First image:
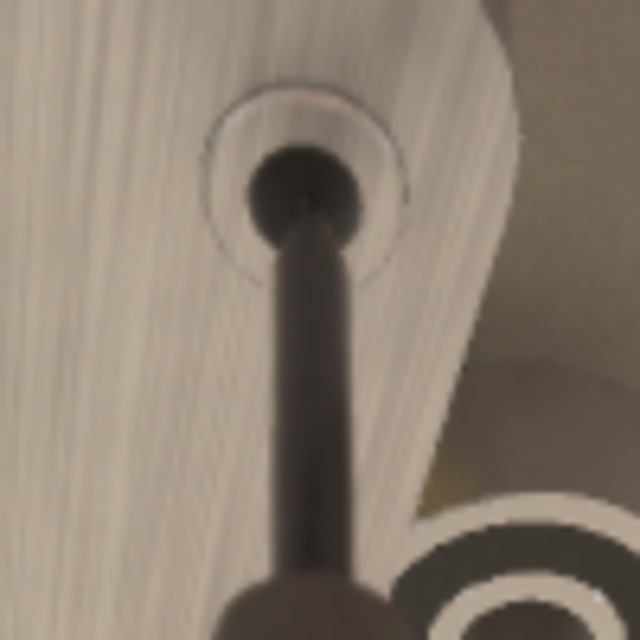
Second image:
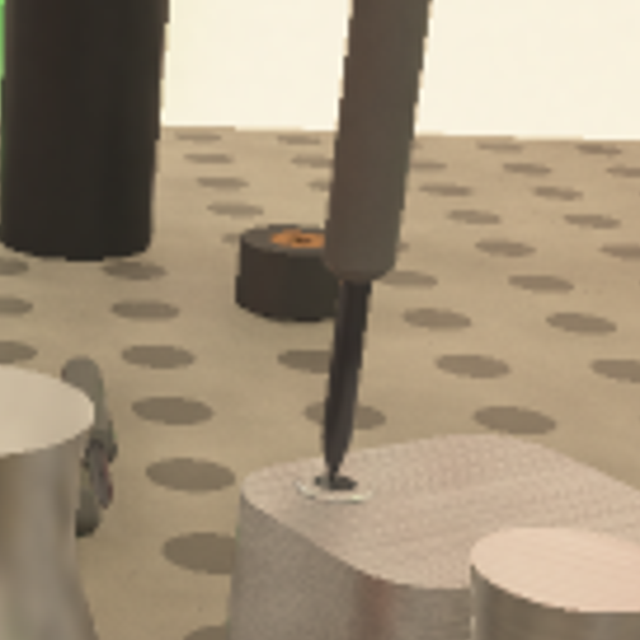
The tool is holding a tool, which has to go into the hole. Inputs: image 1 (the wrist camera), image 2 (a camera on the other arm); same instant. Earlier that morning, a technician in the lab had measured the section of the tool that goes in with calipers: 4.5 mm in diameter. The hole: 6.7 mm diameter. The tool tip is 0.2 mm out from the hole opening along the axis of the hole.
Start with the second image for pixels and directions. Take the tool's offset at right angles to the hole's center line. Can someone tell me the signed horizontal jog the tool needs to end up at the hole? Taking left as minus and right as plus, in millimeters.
+0.6 mm
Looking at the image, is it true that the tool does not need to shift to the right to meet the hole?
No
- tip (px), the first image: (310,196)
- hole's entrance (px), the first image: (305,204)
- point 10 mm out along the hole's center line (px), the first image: (305,329)
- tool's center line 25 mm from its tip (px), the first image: (313,525)
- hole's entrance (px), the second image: (335,482)
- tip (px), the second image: (331,481)
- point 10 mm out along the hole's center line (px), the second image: (343,420)
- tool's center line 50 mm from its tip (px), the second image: (372,147)
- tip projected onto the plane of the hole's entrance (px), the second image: (330,482)
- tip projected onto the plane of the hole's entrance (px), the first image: (310,194)
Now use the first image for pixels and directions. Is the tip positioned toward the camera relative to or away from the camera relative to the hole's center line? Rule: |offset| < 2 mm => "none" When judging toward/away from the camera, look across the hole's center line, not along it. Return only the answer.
none
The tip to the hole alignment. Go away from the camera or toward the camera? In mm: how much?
away, 0.6 mm
